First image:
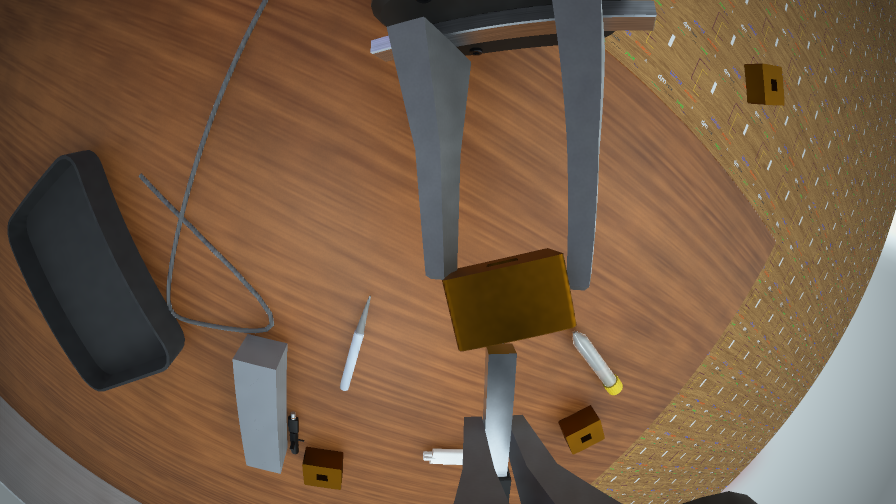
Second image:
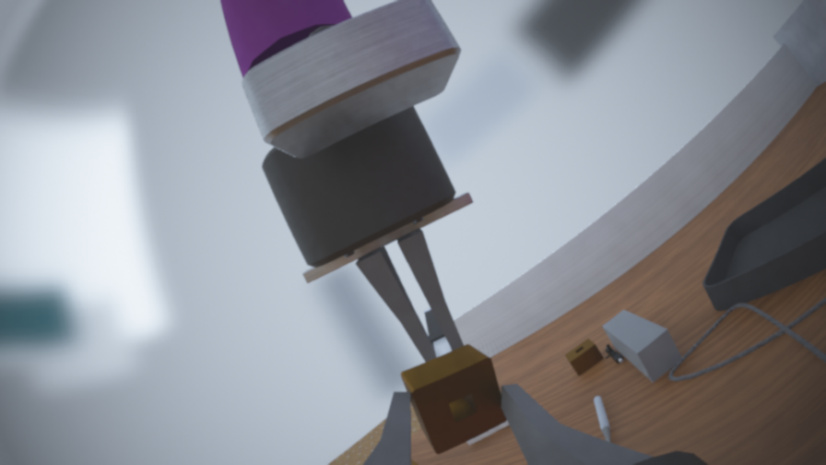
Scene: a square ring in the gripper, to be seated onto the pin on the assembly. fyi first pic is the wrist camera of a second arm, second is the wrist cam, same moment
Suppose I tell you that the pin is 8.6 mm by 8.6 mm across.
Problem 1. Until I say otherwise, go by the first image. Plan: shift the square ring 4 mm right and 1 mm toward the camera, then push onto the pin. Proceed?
Not yet. That move goes the wrong way. Swing the square ring's back end 14 degrees right and 3 degrees toward the camera, pivoting on its leading end. Turn it 8 degrees counterclockwise, as seen from its back end. Move the square ring 4 mm left and 1 mm toward the camera. Then slide it straight on.

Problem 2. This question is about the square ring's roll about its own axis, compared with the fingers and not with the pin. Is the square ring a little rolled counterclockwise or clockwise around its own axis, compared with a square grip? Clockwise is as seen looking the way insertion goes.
Counterclockwise
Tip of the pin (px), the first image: (500, 348)
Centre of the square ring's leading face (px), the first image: (515, 325)
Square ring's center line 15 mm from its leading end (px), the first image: (505, 277)
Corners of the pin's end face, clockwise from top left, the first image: (485, 344), (512, 343), (517, 353), (488, 354)
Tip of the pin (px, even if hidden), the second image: (452, 377)
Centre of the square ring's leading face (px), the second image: (446, 389)
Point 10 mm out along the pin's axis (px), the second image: (455, 386)
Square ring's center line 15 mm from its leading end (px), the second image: (458, 403)
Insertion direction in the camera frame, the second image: [-0.01, 0.02, 1.00]
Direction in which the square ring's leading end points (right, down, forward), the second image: [-0.25, 0.04, 0.97]
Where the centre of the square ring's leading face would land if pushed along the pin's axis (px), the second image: (444, 382)
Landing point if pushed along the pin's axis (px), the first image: (514, 348)

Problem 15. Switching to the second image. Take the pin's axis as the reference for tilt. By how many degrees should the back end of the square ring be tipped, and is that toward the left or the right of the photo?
14°, toward the left.

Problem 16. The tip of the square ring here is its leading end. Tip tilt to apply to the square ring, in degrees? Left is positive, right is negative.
-14°
